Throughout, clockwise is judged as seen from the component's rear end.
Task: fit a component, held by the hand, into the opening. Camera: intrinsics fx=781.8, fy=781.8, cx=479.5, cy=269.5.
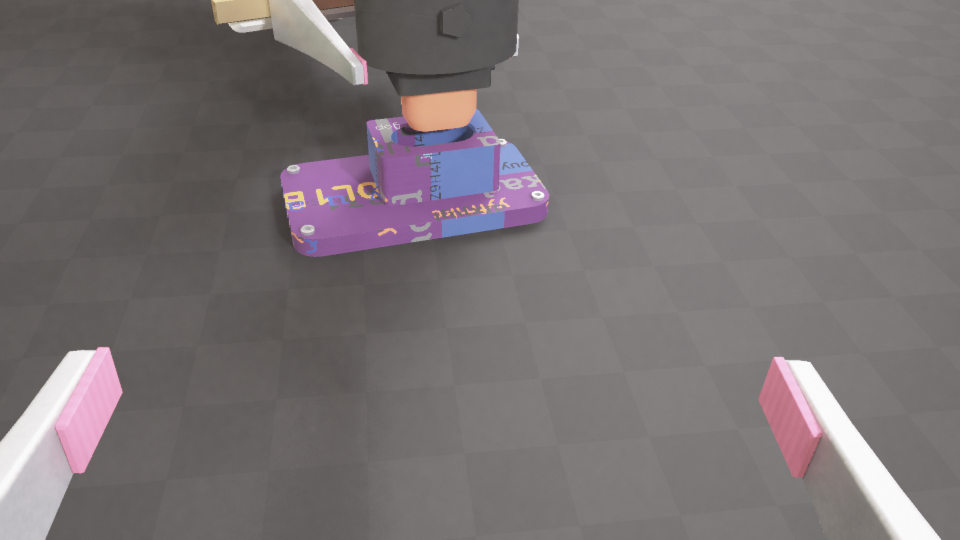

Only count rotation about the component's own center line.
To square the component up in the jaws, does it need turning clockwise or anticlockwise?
Anticlockwise
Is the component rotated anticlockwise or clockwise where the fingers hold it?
Clockwise
